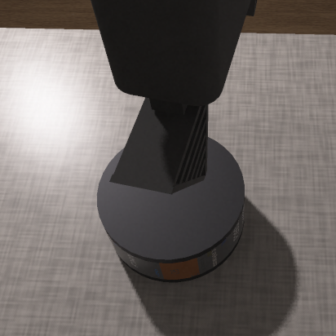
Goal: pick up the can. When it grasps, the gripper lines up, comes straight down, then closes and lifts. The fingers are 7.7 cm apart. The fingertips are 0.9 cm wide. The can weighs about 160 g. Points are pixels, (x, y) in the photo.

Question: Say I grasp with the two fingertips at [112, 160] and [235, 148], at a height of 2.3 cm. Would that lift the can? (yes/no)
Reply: no
